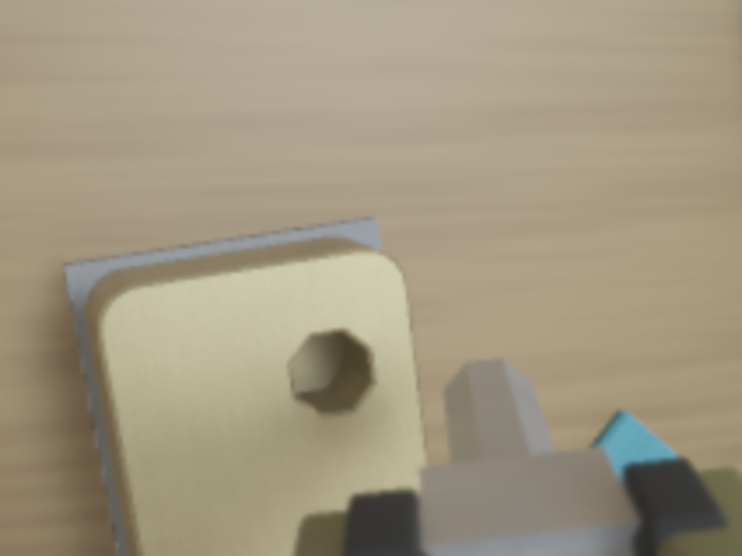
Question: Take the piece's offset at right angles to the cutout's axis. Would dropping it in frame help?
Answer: Yes
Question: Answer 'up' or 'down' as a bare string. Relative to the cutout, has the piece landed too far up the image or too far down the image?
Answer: up
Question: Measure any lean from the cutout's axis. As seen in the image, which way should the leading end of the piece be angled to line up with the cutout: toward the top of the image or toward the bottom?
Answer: bottom
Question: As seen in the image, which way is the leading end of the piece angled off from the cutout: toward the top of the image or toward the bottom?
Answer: top
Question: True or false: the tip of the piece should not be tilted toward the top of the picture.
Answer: True
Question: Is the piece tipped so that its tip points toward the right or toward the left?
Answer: Its tip points toward the right.
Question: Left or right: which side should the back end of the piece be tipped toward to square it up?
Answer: Right
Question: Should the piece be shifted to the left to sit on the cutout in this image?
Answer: Yes
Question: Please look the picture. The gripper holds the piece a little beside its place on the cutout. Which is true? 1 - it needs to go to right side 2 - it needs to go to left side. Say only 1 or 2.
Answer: 2
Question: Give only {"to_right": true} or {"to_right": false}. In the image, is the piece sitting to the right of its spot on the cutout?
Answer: {"to_right": true}
